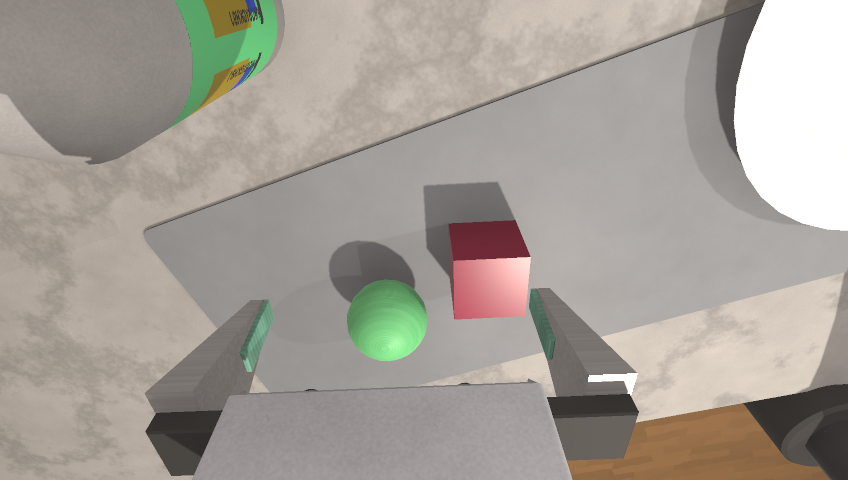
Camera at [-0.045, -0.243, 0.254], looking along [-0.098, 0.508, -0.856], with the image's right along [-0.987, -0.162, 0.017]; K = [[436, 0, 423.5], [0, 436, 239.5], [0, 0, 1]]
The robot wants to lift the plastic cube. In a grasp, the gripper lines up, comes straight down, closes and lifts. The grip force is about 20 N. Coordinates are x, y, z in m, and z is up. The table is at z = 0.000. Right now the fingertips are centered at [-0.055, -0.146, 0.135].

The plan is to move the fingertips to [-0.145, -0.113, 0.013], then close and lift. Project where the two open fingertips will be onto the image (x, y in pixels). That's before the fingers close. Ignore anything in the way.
[467, 240] and [606, 234]

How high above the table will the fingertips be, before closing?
0.013 m

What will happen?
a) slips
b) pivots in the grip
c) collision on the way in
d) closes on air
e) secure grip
c
